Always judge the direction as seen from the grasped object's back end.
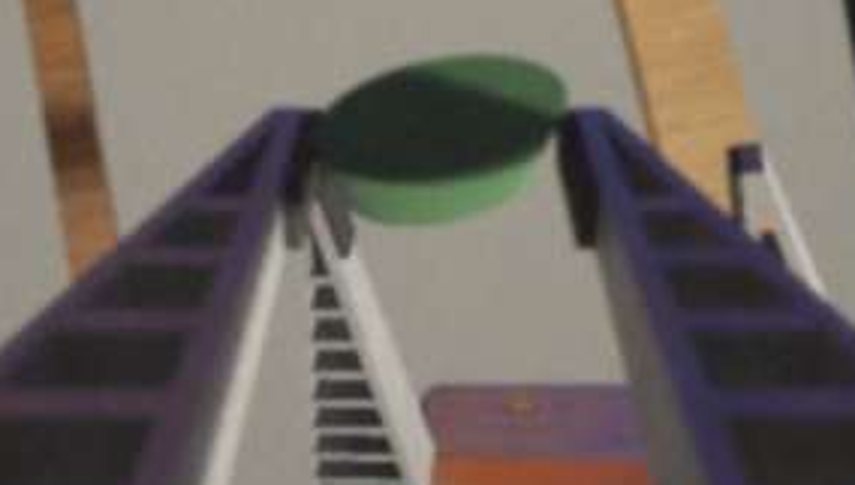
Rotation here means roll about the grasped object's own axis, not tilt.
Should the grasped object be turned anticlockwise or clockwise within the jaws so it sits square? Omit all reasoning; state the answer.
clockwise
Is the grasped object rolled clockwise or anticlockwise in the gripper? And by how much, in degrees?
12° anticlockwise
